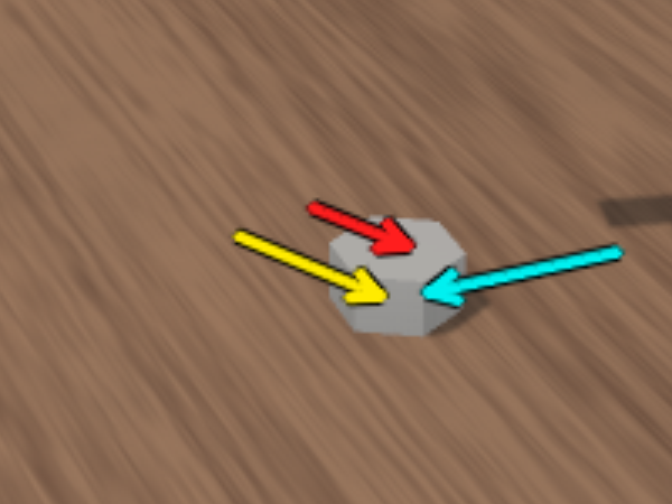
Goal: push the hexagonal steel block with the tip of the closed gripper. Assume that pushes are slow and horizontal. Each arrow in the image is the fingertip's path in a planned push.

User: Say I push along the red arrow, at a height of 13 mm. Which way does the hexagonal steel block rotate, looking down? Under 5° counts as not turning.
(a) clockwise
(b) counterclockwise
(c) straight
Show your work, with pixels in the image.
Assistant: The push goes from (313, 208) to (407, 246).
In the image, it goes mostly right.
The center of mass is at (396, 275). Projected to the push's height, it's at (397, 263).
The push's line passes above the center of mass.
Pushing right, above the center of mass, turns it clockwise.
Answer: a
